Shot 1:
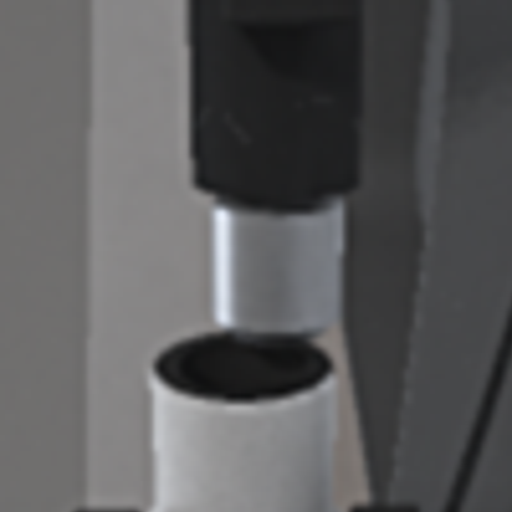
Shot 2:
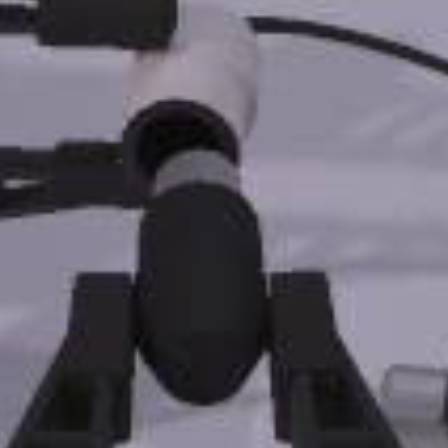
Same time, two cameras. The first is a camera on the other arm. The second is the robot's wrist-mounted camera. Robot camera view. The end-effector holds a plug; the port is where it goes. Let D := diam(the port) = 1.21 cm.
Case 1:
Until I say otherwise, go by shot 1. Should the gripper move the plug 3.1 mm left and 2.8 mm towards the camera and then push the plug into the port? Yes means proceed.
No. Tilt the plug's tail end 5° towards the camera, pivoting on its tip. Then make that move, and guide it straight in.
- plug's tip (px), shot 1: [277, 332]
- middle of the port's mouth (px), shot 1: [243, 365]
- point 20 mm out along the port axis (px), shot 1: [239, 152]
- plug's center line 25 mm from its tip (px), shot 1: [275, 60]
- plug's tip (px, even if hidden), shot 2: [198, 182]
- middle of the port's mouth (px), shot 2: [179, 153]
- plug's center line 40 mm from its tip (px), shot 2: [202, 354]
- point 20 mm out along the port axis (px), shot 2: [163, 225]
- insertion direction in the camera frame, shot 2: [0.13, -0.51, 0.85]
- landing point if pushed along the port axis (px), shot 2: [199, 175]
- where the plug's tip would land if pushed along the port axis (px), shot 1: [277, 352]
